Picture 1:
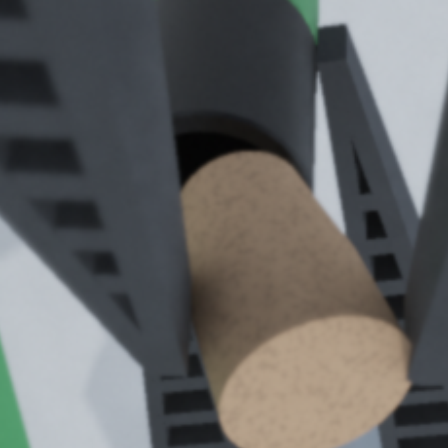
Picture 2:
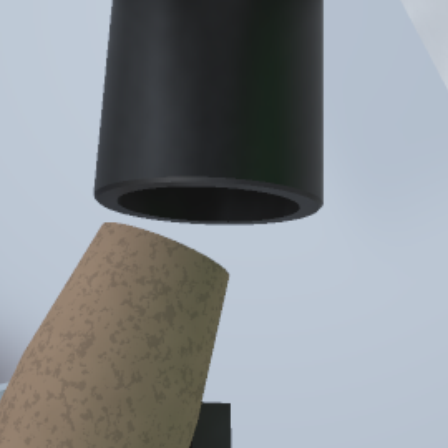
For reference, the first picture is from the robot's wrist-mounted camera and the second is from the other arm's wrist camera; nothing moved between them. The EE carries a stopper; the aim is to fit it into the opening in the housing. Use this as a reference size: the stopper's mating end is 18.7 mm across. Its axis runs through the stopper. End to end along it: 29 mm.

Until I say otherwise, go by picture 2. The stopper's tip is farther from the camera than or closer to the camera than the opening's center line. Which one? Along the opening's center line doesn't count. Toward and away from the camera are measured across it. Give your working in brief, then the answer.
Picture 2: tip at (165, 251), opening at (208, 205)
Picture 1: tip at (240, 206), opening at (209, 201)
Let g be the gap along the axis, d the offset away from picture 2's camera, and s the offset to the right in picture 2
s ≈ -4.4 mm
In picture 2 it looks 5.0 mm out along the axis: 0.98 g + 0.18 d = 5.0
In picture 1 it looks 0.1 mm out along the axis: 0.64 g - 0.74 d + 0.23 s = 0.1
Solving: g = 4.6 mm, d = 2.5 mm
So: Farther

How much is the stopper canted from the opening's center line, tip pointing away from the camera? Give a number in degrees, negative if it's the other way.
3

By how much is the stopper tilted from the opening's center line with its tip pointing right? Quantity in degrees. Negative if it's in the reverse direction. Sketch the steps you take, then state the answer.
Tip at (165, 251)
10 mm back along its center line: (127, 344)
If it were straight, that would be at (158, 351)
The difference has a component of 31.3 px left
At about 9.81 px/mm, that's 31.3 / 9.81 = 3.2 mm
Its back end leans asin(3.2 / 10) = 19° that way, so its tip points right
So: 19

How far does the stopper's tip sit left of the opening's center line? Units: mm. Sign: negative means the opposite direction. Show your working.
Tip at (165, 251), opening at (208, 205)
Gap along the axis ≈ 4.6 mm
Pushed straight in, it lands at (168, 208)
Its miss has a component of 40.5 px left
Scale that way ≈ 9.3 px/mm
Offset = 40.5 / 9.3 = 4.4 mm
So: 4.4

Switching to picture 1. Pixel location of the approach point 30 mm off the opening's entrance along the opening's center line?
(185, 394)

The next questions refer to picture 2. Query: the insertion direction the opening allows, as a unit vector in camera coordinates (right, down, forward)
[0.03, -0.92, 0.39]

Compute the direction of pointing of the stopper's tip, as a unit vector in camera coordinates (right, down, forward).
[0.34, -0.83, 0.44]

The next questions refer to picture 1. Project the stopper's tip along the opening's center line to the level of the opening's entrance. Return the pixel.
(242, 180)
